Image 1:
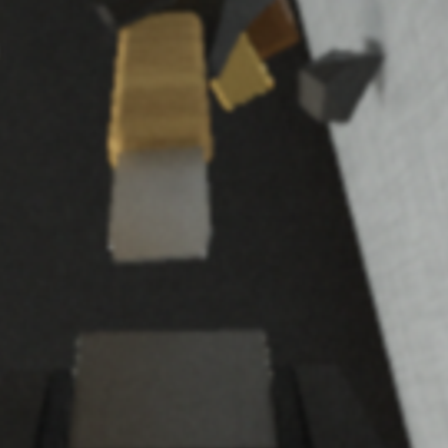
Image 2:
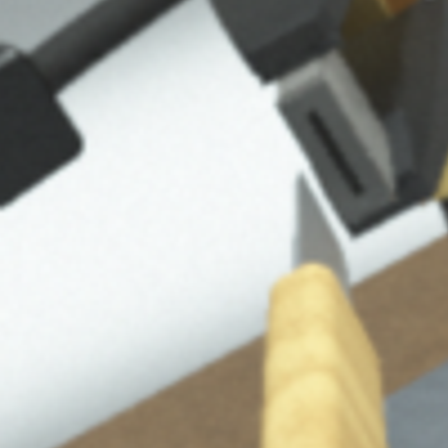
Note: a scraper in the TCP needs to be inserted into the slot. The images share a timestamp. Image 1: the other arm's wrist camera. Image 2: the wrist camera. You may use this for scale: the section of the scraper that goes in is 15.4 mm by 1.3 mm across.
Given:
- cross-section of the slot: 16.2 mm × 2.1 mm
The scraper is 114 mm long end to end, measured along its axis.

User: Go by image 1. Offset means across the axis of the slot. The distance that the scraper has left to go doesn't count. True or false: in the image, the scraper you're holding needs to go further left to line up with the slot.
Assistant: False

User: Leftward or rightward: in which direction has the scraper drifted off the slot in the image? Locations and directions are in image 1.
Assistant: Leftward

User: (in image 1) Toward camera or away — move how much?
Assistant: 2.1 mm away from the camera.

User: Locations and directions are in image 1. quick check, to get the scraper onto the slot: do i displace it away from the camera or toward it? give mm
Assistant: away from the camera, 2.1 mm
